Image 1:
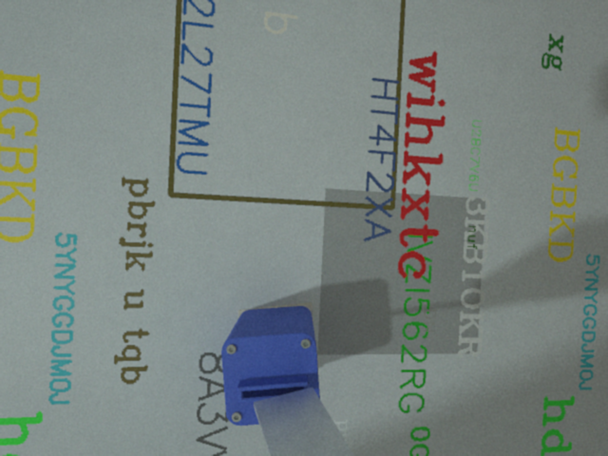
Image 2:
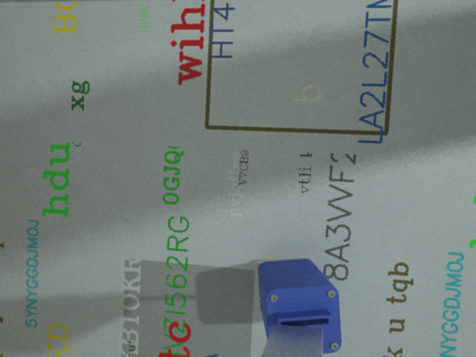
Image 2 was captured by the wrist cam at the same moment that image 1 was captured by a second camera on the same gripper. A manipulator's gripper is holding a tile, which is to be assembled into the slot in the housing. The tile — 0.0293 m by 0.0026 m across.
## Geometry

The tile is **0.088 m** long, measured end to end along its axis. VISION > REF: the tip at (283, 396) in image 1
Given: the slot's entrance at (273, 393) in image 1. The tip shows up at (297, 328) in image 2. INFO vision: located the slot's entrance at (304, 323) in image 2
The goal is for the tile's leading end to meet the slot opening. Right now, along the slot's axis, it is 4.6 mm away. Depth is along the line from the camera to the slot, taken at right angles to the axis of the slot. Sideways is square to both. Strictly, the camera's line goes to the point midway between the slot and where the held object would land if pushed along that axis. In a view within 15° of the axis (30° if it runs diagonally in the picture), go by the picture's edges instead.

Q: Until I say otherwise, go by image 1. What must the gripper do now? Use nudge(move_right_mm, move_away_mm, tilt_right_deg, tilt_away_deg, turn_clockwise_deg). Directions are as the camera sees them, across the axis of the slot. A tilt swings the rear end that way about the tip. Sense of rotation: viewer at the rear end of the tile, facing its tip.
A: nudge(-5.3, 1.1, -19, -5, 0)

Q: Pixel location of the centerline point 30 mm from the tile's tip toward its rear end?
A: (304, 440)

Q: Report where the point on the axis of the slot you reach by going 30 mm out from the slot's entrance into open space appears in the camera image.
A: (268, 429)

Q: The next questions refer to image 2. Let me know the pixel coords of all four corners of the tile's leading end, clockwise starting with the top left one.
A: (274, 324), (322, 327), (322, 332), (274, 328)

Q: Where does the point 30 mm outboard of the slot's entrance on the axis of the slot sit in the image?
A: (319, 354)

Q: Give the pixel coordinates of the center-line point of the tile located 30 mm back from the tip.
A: (292, 352)

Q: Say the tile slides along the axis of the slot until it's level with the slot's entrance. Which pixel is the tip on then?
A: (296, 324)

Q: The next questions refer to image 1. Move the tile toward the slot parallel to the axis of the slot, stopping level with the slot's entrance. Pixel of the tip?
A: (284, 391)

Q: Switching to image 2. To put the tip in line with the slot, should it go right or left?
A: right

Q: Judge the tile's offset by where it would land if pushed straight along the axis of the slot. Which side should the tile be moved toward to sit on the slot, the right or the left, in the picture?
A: right
